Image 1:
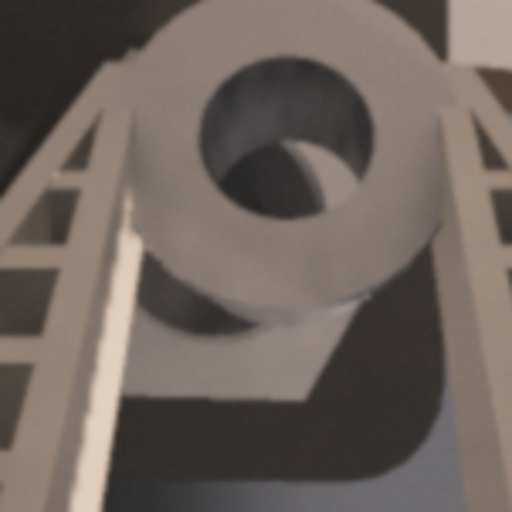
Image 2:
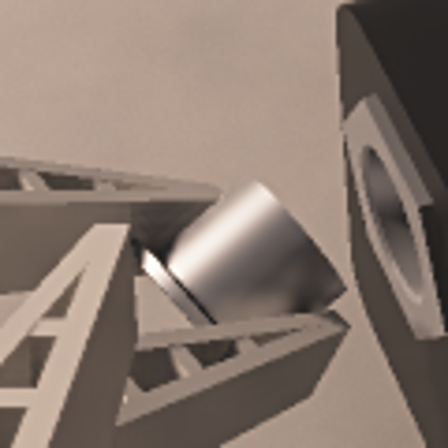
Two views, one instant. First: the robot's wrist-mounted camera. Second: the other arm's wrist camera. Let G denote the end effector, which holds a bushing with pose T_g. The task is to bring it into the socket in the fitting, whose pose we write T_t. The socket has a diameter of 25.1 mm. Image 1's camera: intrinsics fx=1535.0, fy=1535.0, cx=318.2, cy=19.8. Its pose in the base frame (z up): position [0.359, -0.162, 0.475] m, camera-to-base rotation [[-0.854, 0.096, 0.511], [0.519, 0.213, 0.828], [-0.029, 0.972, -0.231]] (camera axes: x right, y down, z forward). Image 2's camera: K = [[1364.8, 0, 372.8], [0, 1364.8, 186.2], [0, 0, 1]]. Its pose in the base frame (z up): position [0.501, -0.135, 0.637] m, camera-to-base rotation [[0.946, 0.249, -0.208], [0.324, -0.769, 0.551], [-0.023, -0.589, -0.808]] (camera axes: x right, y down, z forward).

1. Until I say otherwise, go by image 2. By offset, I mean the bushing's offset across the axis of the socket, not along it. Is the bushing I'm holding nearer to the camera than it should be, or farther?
It's farther than it should be.

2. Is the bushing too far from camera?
Yes

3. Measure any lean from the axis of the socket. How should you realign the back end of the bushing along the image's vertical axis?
Tilt it up
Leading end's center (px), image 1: [288, 213]
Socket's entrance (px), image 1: [216, 223]
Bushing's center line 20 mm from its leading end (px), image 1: [286, 142]
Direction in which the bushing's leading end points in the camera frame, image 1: [-0.01, 0.44, 0.90]
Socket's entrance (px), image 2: [391, 224]
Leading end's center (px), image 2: [296, 233]
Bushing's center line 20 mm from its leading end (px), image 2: [200, 316]
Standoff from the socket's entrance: 15 mm
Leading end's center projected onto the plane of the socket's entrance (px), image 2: [381, 205]
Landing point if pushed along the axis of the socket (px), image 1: [250, 225]
